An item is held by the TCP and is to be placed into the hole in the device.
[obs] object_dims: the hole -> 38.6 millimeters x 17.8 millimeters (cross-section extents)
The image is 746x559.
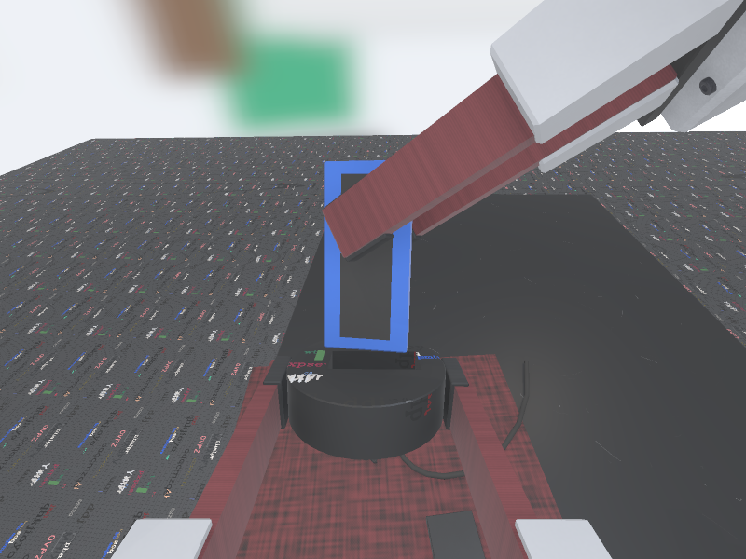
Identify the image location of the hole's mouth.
[374, 359]
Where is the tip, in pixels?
[367, 345]
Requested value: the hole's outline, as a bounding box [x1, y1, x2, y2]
[327, 351, 421, 369]
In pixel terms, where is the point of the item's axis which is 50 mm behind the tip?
[369, 228]
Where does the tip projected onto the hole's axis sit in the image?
[374, 345]
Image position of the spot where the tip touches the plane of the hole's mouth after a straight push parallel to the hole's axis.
[367, 359]
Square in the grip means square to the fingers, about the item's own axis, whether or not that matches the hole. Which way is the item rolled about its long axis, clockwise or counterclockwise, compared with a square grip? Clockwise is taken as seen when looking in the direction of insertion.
Counterclockwise
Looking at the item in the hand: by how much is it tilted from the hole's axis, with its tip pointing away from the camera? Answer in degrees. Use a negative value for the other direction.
-4.0
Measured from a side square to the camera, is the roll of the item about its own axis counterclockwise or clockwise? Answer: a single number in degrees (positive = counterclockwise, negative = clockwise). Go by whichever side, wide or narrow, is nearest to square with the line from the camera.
-9.8
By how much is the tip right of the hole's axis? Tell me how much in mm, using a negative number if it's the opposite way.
-3
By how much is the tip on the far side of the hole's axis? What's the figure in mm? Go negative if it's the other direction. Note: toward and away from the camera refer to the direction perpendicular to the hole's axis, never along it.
0
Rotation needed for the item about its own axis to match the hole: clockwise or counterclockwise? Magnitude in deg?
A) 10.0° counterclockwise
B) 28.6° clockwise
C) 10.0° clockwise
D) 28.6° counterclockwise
A
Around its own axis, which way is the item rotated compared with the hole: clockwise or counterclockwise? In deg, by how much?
Clockwise, 10.0°
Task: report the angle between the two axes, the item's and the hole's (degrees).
4.0°
